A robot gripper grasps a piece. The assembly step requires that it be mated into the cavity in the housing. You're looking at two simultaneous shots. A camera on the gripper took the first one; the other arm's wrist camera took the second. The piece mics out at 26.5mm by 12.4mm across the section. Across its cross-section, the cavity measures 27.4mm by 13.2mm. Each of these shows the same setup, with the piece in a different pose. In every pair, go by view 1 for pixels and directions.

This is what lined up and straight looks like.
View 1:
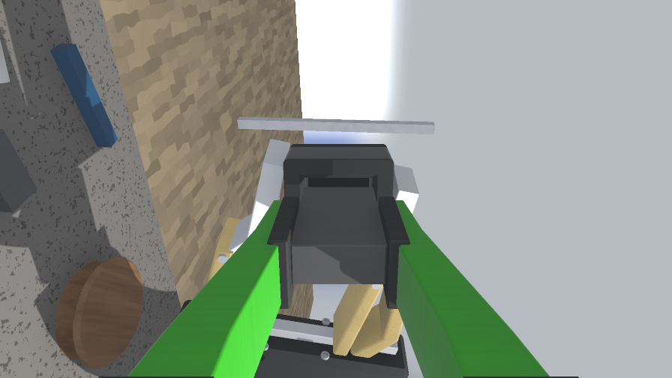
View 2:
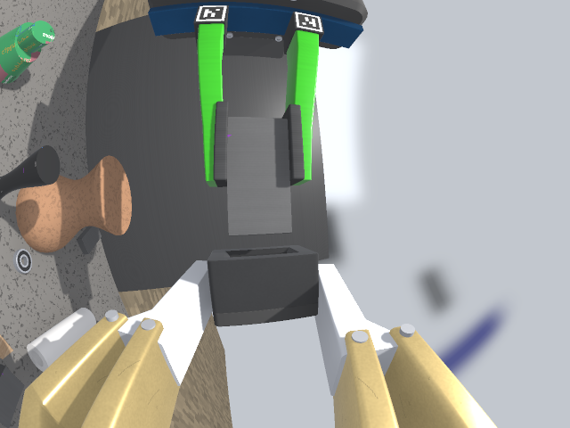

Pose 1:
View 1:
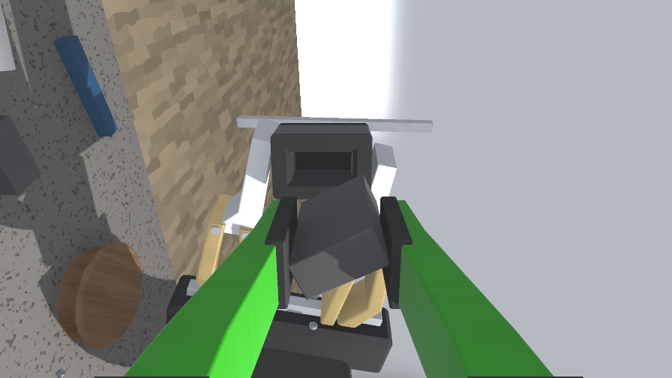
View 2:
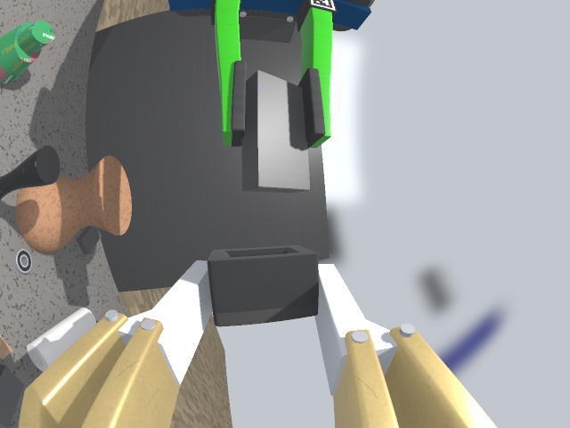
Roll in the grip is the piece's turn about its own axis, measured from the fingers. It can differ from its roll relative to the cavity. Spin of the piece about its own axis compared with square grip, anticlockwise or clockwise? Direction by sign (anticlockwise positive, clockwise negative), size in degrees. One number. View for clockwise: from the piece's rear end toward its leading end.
25.9

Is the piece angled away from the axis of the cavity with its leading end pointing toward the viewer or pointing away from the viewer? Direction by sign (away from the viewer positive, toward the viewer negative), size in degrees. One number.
0.0

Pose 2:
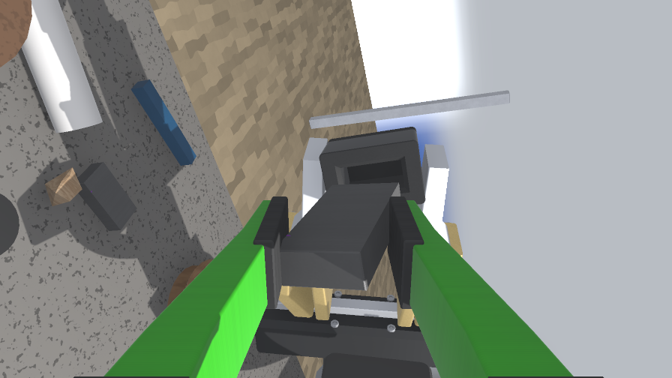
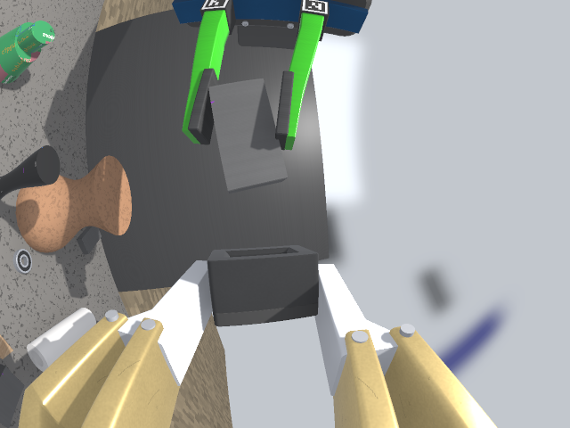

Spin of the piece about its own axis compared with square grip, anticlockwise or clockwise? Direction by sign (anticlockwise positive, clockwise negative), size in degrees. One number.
9.9

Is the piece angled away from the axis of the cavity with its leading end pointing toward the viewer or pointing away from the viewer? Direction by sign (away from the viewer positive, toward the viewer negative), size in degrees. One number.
-4.7
